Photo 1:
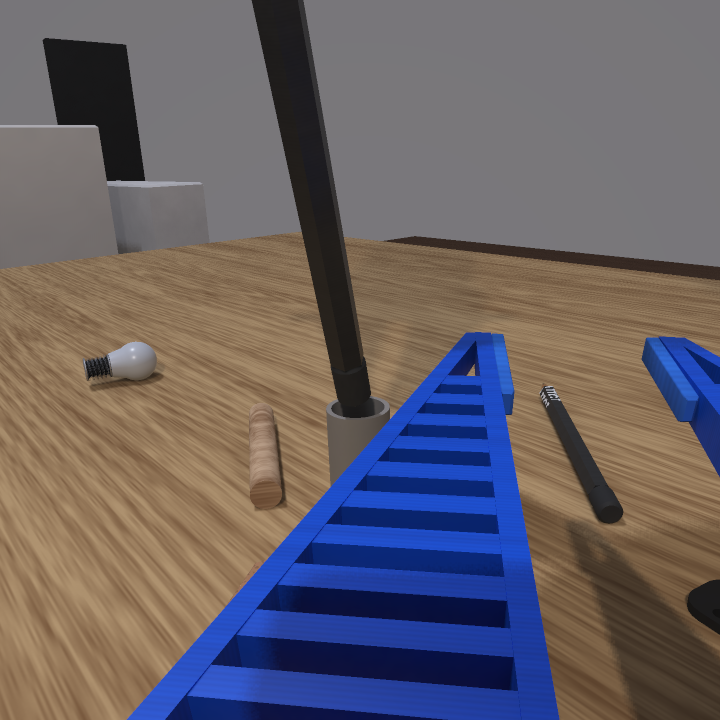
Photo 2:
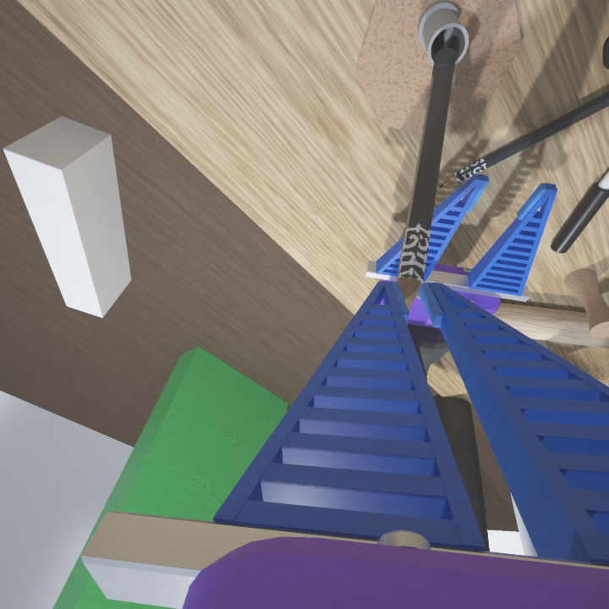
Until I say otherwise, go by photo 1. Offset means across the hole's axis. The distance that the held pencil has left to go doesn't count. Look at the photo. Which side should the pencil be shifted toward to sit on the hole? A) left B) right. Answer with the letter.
B
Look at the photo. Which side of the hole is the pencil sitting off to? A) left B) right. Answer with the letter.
A
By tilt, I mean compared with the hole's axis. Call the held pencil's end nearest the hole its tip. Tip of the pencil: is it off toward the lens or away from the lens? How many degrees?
Away from the lens, 21°
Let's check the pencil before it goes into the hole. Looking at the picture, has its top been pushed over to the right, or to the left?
Left
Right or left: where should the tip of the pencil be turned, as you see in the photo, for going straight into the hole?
left
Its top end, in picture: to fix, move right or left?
right
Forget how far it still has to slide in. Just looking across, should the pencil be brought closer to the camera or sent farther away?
farther away
